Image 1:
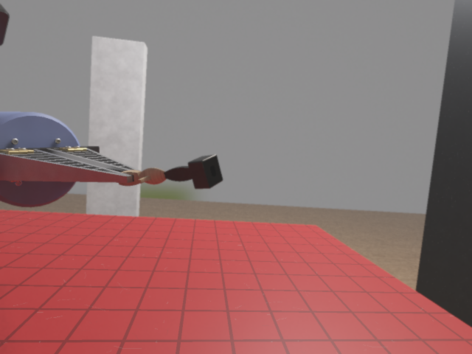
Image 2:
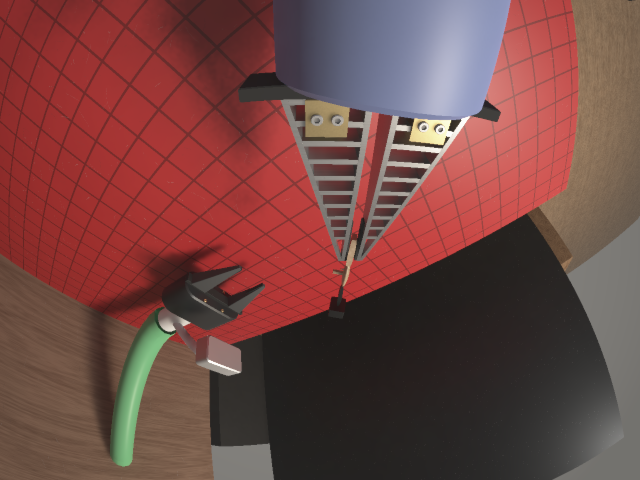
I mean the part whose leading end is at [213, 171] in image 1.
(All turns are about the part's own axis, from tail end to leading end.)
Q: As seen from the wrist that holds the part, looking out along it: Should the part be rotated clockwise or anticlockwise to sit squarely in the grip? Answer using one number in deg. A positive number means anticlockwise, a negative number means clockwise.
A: 12
